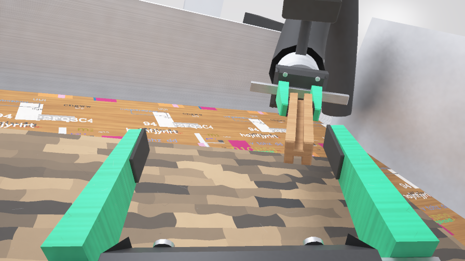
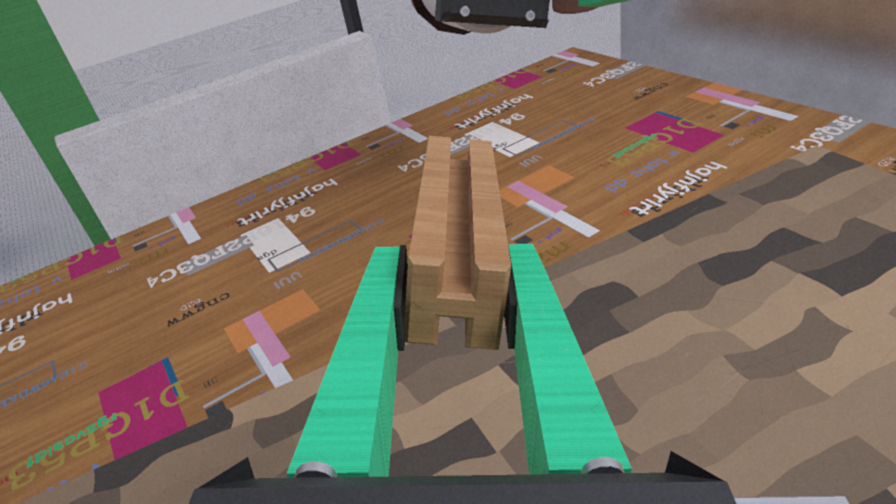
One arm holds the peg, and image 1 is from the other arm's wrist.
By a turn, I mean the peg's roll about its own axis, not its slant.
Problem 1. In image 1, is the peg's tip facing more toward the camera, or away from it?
Toward
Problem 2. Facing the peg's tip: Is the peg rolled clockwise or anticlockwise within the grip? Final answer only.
Anticlockwise
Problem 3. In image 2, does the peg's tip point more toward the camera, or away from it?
Away
